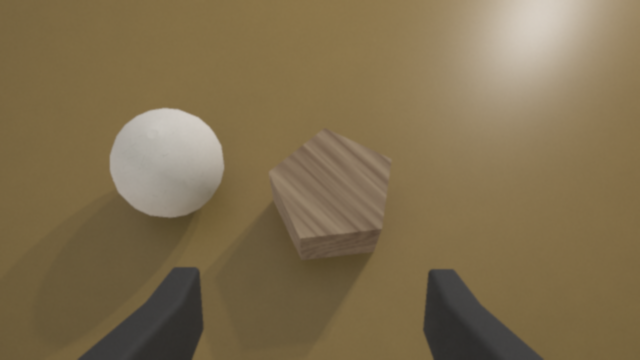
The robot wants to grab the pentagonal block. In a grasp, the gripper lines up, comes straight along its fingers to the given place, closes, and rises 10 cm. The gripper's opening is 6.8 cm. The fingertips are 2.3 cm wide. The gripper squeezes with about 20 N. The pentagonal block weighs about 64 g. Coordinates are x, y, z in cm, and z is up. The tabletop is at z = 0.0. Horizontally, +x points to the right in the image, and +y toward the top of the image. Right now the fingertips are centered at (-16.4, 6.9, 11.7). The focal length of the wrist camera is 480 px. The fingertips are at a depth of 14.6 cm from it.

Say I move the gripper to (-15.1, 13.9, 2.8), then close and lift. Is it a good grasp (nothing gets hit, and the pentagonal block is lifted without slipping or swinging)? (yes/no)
yes
